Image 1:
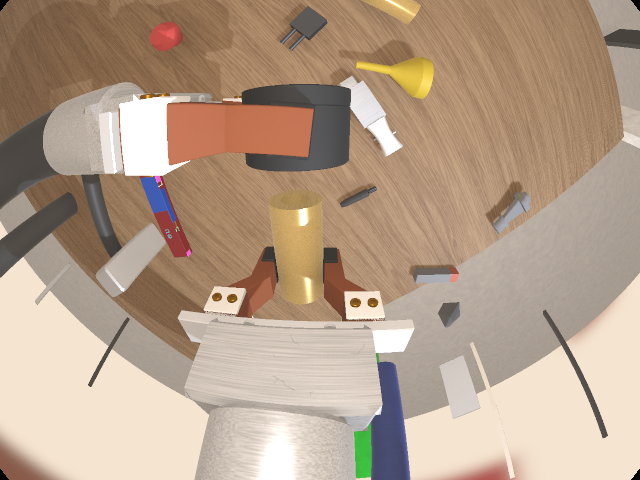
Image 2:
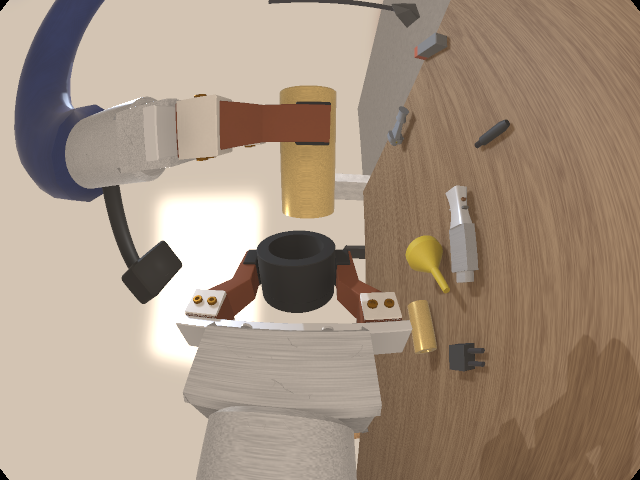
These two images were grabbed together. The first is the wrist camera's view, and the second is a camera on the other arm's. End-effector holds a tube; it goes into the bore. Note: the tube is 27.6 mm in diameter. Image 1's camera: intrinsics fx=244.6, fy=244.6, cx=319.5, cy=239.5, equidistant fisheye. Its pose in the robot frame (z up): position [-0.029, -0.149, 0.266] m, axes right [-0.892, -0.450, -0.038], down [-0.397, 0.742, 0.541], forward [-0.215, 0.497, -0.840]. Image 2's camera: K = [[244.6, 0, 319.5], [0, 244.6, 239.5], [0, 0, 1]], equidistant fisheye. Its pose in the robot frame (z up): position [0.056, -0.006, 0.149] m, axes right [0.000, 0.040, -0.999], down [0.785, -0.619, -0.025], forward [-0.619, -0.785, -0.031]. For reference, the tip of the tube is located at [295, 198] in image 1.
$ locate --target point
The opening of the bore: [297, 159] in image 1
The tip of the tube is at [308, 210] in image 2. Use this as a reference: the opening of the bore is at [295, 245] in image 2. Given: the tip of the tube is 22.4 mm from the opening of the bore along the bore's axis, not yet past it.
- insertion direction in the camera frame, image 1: [0.00, -0.86, -0.51]
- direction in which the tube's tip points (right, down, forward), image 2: [-0.01, 0.91, 0.41]
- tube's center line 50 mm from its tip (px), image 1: [300, 275]
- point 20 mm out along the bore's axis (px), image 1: [298, 200]
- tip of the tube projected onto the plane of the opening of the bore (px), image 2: [308, 247]
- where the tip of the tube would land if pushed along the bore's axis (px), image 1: [293, 155]
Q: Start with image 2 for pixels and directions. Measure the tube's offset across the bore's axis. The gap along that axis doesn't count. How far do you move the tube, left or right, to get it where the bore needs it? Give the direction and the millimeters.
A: 7.4 mm left
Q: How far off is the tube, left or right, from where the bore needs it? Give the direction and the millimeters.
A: 7.4 mm right
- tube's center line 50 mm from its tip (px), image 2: [307, 114]
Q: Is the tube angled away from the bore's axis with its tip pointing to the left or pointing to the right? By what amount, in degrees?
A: left, 0.5 deg
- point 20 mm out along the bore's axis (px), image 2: [294, 212]
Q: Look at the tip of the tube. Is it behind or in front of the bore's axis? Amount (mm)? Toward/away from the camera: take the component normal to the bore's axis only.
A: in front, 3.3 mm
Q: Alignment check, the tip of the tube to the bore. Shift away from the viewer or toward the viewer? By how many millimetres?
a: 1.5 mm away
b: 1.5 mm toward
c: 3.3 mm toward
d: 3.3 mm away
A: d
